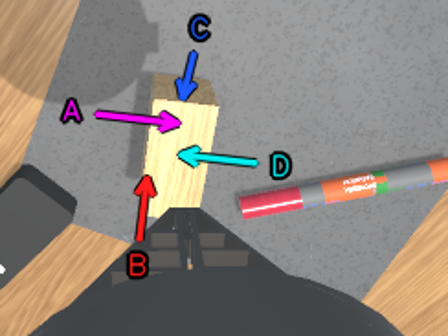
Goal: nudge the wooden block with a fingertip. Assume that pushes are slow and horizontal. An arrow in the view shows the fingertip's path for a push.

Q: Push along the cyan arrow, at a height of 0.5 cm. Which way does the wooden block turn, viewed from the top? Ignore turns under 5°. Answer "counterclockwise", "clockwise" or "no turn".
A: clockwise
